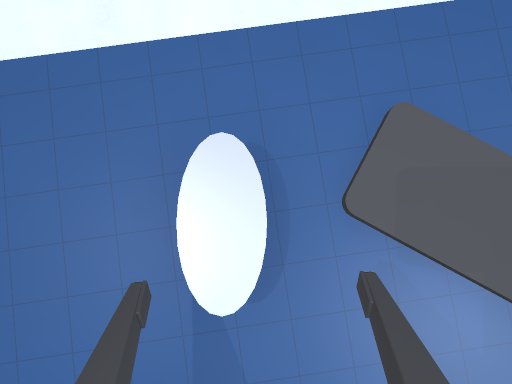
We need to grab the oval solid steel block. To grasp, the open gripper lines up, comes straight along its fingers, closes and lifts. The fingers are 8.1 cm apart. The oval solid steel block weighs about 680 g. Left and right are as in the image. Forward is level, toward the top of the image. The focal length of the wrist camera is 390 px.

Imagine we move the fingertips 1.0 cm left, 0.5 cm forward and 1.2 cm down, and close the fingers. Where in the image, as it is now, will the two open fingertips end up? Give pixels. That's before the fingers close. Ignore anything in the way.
(133, 272) and (326, 264)

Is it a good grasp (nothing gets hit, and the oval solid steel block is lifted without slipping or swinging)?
No
